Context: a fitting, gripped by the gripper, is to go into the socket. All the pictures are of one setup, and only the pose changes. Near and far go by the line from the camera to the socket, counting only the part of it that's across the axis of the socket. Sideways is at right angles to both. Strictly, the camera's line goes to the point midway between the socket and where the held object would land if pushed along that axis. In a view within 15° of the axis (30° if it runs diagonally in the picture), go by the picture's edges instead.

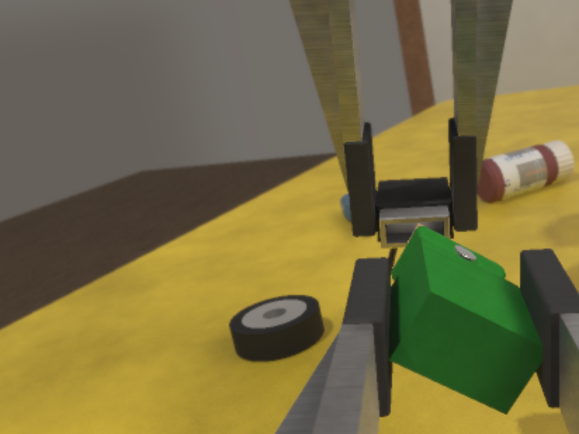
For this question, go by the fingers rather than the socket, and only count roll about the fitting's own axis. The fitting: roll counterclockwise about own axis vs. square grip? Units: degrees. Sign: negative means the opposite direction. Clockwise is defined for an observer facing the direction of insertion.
-32

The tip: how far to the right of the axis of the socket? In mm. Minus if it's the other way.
6.5

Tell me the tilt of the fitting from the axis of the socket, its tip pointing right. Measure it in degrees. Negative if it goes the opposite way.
-3

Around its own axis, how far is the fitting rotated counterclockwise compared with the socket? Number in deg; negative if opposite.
-32

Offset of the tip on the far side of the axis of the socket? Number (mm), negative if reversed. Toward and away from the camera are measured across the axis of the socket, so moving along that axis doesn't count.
-5.3
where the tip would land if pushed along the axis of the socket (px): (437,212)

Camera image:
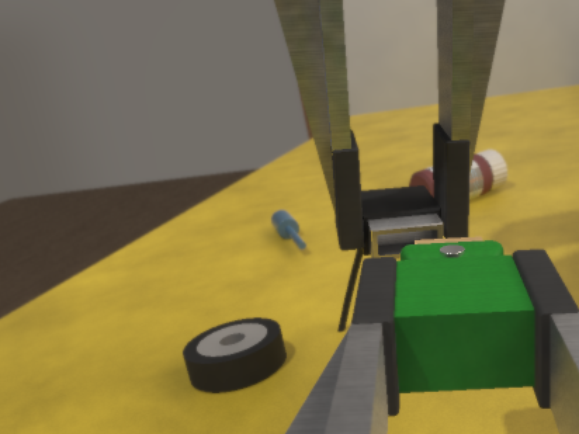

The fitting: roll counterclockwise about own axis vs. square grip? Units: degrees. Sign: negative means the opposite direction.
0

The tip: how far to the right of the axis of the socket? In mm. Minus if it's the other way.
8.0

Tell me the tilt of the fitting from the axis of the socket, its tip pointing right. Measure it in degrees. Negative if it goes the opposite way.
8

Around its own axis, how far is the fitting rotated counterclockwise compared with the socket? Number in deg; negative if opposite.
0

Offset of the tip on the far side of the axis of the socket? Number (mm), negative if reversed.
-1.0
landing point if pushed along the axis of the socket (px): (432,224)

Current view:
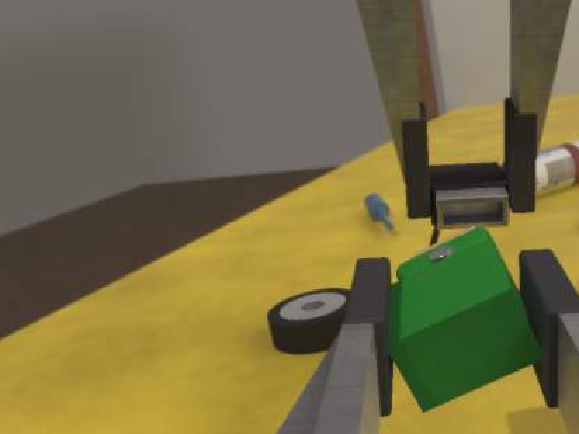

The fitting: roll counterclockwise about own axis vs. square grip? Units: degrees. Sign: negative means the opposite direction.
24

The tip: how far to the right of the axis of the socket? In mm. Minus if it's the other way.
-8.1

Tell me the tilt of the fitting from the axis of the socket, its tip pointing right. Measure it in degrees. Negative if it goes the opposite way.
0

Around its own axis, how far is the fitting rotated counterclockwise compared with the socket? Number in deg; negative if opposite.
24
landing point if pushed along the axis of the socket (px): (443,219)

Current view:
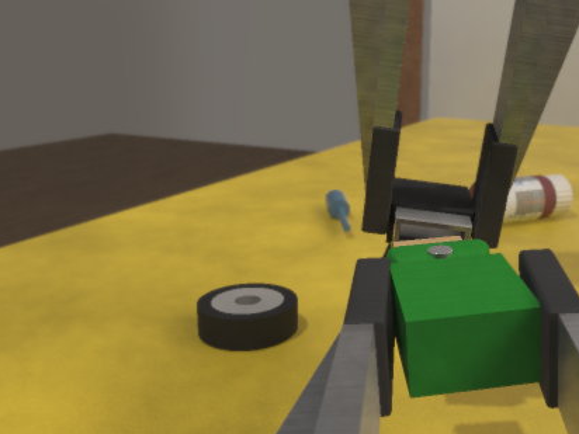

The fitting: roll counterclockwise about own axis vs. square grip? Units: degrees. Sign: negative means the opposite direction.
0

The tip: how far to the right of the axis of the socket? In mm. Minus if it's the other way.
-1.4

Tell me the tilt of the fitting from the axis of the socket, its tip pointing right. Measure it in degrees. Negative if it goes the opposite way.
-8

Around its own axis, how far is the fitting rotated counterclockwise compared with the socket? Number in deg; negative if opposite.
11

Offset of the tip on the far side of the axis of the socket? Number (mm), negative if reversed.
-0.9
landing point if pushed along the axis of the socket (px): (425,235)

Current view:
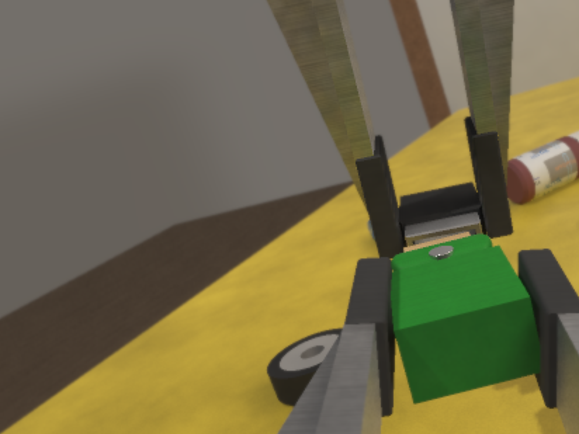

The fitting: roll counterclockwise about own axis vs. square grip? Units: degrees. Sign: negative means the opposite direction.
10

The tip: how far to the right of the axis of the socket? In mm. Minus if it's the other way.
-2.0

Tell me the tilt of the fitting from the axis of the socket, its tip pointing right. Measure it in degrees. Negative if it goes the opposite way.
-4

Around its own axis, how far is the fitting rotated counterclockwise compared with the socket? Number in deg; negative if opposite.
2

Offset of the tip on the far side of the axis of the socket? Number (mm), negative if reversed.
-3.0
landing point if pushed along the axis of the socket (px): (436,235)

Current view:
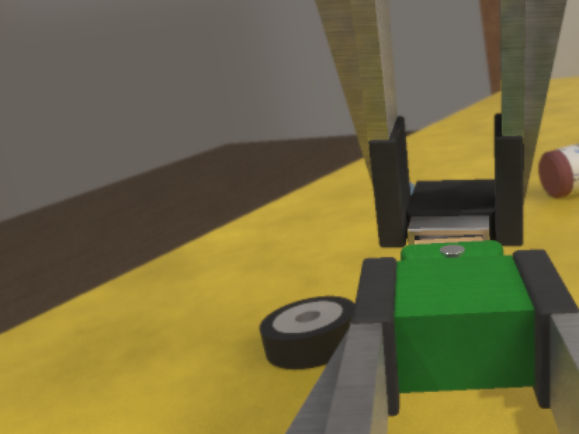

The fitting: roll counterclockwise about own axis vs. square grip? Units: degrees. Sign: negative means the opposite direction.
0

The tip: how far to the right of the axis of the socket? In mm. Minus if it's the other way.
0.0

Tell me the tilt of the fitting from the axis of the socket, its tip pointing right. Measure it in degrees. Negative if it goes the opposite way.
-6

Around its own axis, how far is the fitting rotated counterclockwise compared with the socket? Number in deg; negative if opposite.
0

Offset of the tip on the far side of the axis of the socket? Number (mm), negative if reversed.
0.1
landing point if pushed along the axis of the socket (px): (448,246)
